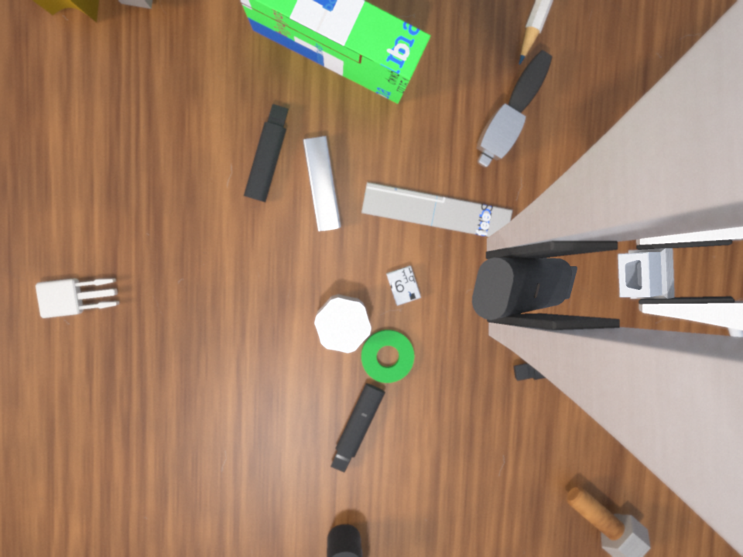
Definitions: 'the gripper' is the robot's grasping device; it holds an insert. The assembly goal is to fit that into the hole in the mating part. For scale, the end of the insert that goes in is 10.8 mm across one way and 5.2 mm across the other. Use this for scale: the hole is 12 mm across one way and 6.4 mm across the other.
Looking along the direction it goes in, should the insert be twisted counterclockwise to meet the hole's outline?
Yes.

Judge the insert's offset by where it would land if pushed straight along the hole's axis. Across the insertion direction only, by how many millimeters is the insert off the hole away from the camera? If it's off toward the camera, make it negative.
-2.9 mm

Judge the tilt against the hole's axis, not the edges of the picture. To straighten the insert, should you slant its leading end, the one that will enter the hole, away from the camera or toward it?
toward
